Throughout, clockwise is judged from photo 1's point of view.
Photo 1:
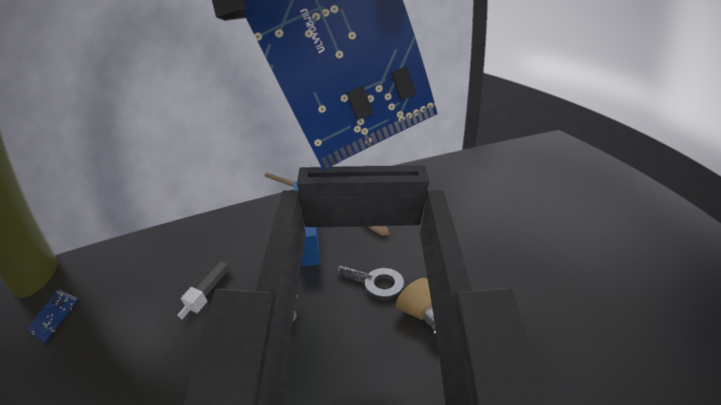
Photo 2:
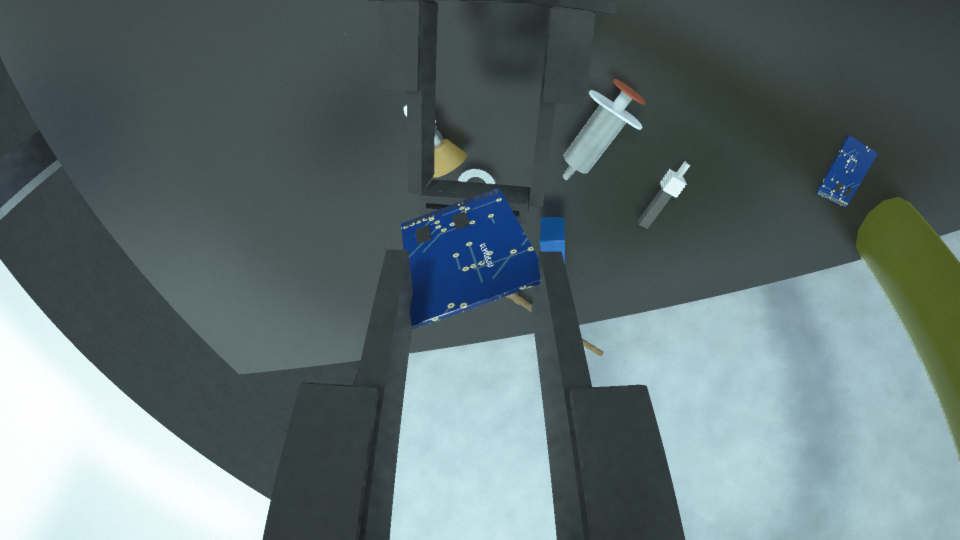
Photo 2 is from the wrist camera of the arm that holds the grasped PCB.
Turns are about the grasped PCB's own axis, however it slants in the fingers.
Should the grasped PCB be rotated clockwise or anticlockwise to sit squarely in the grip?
clockwise
